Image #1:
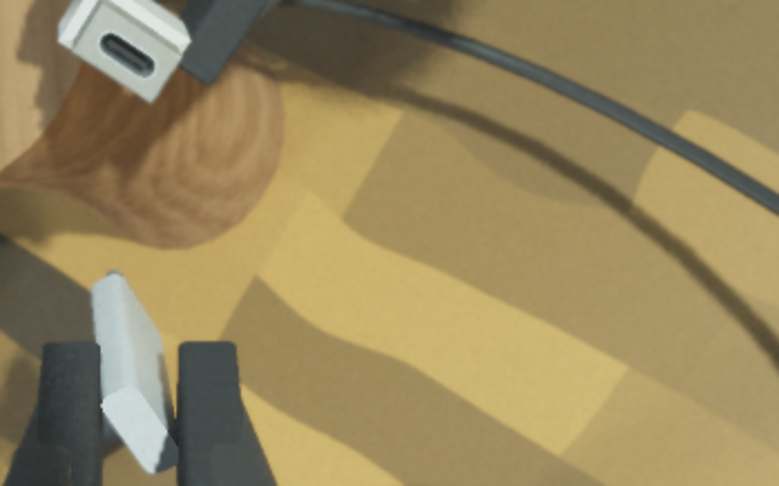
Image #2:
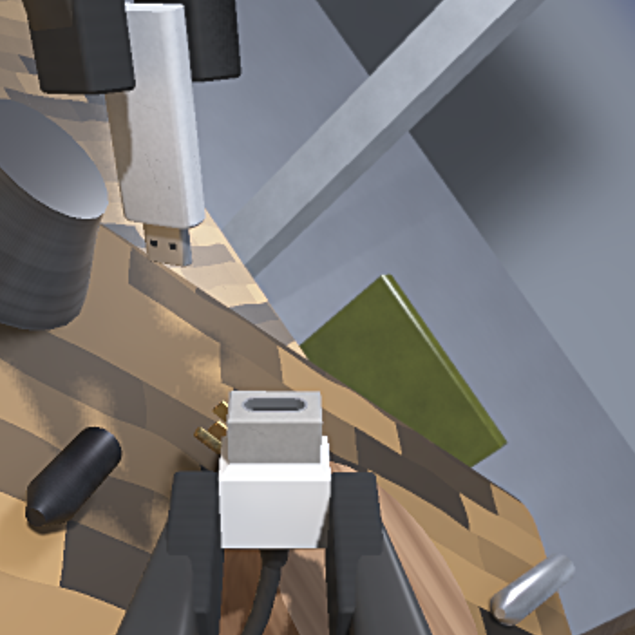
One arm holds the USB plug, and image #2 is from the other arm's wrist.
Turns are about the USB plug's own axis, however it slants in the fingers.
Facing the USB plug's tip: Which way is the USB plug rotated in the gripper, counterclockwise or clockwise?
Clockwise

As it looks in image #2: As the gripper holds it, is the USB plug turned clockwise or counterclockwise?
Counterclockwise

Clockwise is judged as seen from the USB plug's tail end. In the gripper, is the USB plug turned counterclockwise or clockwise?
Counterclockwise
